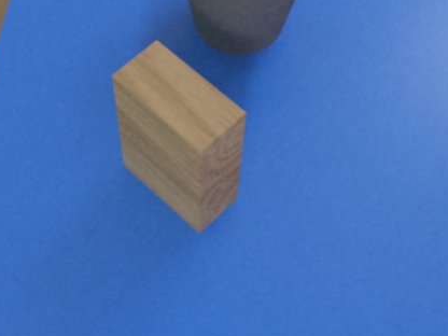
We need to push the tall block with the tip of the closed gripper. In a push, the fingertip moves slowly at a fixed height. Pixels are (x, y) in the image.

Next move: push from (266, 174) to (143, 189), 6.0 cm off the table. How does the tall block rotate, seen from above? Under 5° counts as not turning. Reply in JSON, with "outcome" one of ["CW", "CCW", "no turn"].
{"outcome": "CW"}
